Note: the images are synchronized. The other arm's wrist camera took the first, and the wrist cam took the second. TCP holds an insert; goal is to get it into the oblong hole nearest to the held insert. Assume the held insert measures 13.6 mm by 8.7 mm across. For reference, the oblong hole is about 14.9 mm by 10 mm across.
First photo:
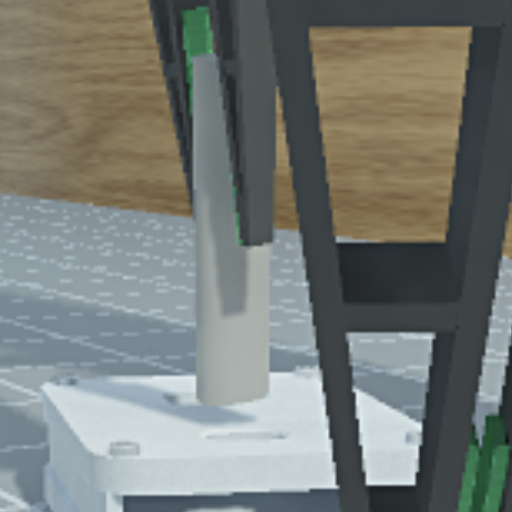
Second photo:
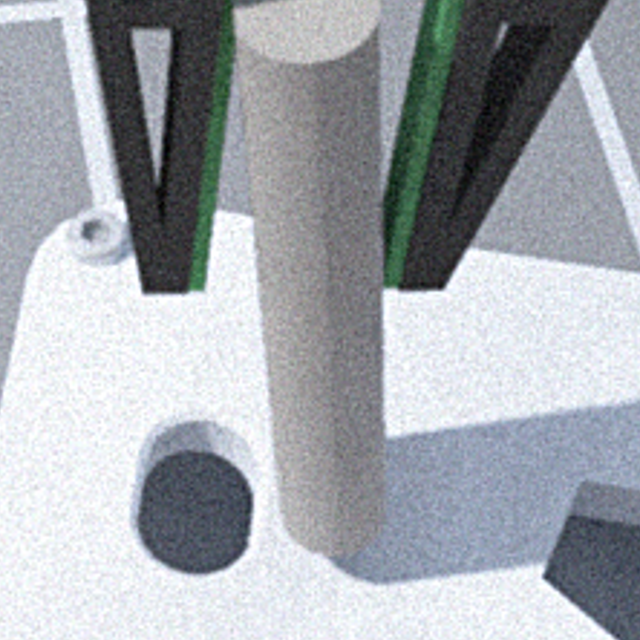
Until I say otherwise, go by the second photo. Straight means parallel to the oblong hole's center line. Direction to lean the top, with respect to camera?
Toward the camera.

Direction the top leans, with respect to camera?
Away from the camera.

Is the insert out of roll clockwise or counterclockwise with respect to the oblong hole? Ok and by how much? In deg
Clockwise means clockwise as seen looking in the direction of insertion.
counterclockwise, 11 degrees

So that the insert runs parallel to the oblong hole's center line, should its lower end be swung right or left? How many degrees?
left, 10 degrees

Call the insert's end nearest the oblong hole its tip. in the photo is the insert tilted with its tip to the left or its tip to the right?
right

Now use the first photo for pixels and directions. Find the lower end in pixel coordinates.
x=232, y=395

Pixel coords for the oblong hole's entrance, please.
x=245, y=434

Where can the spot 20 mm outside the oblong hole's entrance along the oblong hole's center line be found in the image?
x=247, y=318

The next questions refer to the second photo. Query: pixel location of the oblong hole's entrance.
x=199, y=492

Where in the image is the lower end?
x=329, y=485

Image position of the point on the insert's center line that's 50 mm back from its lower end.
x=307, y=71

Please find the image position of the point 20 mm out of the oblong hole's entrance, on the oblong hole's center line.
x=221, y=373

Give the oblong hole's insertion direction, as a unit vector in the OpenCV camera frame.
[0.01, 0.56, 0.83]

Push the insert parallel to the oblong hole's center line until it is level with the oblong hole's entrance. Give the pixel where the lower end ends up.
x=321, y=512

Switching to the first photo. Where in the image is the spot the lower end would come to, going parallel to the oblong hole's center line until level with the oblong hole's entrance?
x=232, y=423
